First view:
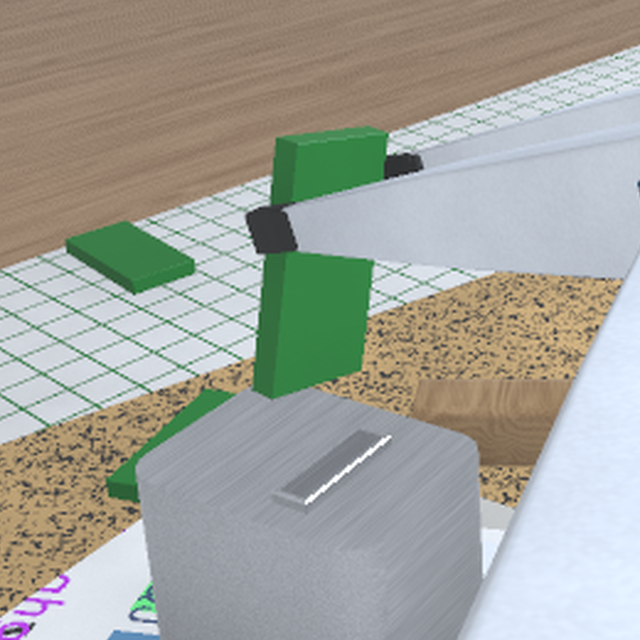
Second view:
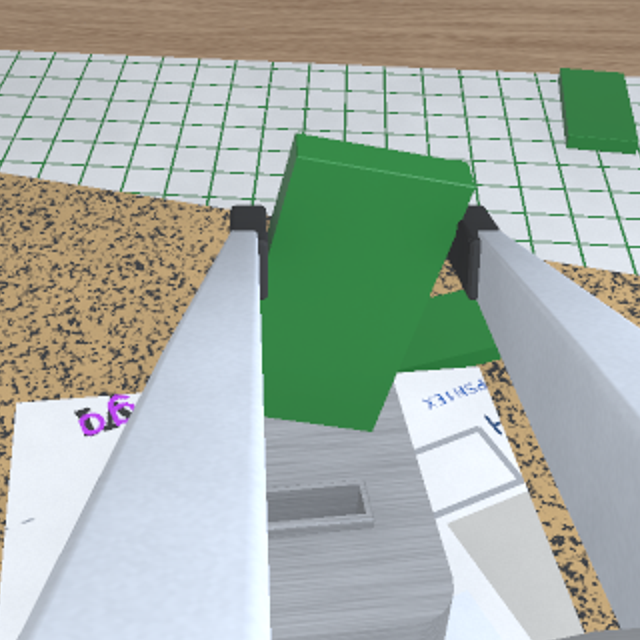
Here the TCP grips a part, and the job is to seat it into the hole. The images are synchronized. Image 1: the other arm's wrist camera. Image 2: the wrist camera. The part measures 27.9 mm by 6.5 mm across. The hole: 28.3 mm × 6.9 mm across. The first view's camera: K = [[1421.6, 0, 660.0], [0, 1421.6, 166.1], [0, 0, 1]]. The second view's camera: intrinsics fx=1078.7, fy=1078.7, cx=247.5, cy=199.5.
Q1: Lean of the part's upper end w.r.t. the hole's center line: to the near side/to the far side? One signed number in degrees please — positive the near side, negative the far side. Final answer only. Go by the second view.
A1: 1
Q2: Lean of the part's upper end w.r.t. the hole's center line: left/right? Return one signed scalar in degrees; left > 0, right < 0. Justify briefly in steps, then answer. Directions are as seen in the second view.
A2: Tip at x=297, y=408
50 mm back along its center line: x=370, y=200
If it were straight, that would be at x=306, y=188
The difference has a component of 65.0 px right
At about 6.37 px/mm, that's 65.0 / 6.37 = 10.2 mm
Its upper end leans asin(10.2 / 50) = 12° that way, so its tip points left
=> -12
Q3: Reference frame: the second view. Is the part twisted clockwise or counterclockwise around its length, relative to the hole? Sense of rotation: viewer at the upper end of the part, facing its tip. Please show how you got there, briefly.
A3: Across its tip, its midline runs from x=223, y=398 to x=370, y=419
Matched to the hole, that would run from x=223, y=404 to x=369, y=413
So it's rolled about 6° clockwise
=> clockwise
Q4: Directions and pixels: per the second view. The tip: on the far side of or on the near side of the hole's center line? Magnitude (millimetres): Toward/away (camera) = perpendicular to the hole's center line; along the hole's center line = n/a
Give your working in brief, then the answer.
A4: The second view: tip at x=297, y=408, hole at x=289, y=505
The first view: tip at x=308, y=380, hole at x=332, y=462
Let g be the gap along the axis, d the offset away from the second view's camera, and s the offset to the right in the second view
s ≈ 0.9 mm
In the second view it looks 17.2 mm out along the axis: 0.62 g + 0.78 d = 17.2
In the first view it looks 19.0 mm out along the axis: 0.84 g + 0.42 d + 0.34 s = 19.0
Solving: g = 18.6 mm, d = 7.2 mm
=> far side, 7.2 mm
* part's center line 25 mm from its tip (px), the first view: x=319, y=277
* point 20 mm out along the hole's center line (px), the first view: x=326, y=386
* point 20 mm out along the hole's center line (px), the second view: x=291, y=433
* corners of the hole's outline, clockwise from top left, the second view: x=213, y=497, x=359, y=484, x=366, y=513, x=216, y=527
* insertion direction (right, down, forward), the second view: [0.00, 0.81, 0.59]
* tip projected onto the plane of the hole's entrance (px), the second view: x=295, y=474
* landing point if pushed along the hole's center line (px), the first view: x=314, y=449
